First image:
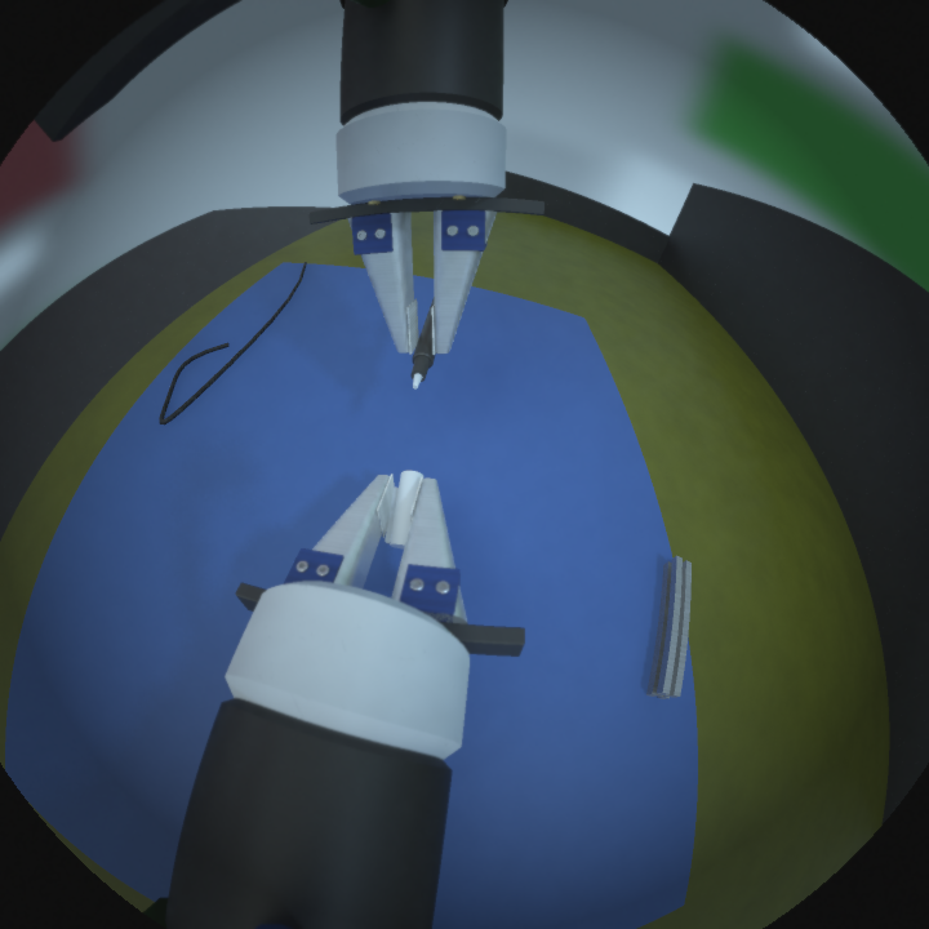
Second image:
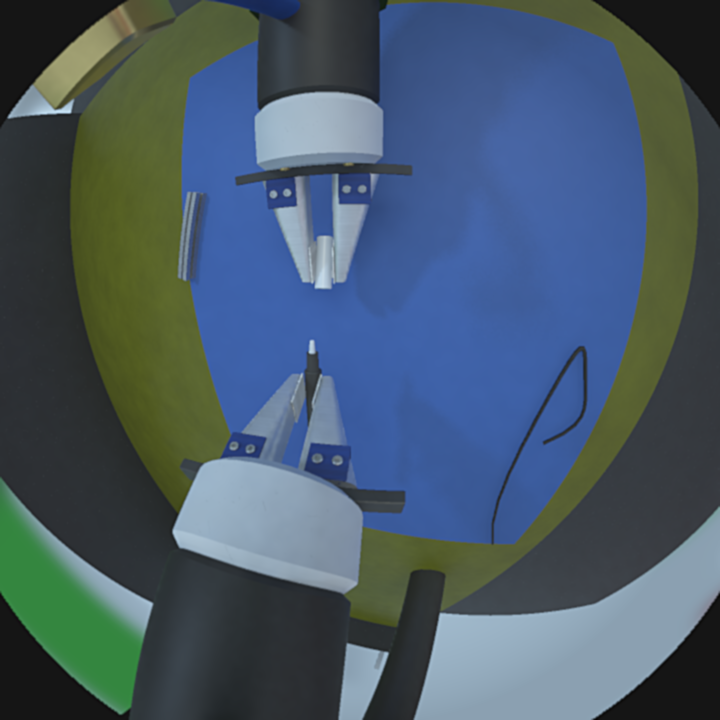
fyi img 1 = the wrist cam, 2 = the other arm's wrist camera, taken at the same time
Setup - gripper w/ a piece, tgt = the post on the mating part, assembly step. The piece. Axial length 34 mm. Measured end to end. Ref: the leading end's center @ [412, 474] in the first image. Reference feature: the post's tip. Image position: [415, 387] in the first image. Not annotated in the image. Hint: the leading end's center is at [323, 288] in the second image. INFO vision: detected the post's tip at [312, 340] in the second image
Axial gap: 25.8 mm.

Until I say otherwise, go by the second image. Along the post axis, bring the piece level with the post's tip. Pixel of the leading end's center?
[323, 327]
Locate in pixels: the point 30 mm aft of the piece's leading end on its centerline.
[324, 243]
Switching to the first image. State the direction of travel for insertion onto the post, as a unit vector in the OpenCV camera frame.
[0.10, -0.83, 0.55]
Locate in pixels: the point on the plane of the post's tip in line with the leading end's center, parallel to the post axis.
[422, 431]
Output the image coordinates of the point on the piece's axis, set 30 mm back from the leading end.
[403, 538]
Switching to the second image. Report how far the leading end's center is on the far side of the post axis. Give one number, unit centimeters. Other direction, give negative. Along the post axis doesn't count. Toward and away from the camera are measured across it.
2.95
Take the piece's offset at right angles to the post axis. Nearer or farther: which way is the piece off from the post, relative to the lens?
Farther
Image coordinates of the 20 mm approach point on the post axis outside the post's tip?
[311, 304]
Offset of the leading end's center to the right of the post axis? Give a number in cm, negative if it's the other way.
0.68
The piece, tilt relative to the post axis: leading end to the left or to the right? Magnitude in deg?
Left, 1.4°
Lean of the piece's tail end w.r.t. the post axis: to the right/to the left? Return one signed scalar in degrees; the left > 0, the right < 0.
-1.4
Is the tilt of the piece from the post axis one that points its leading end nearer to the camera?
Yes
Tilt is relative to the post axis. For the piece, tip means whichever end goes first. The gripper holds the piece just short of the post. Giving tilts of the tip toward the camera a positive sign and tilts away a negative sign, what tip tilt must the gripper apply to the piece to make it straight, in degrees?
-9.0°
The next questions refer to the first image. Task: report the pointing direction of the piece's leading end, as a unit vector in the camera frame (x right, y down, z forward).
[0.09, -0.91, 0.42]
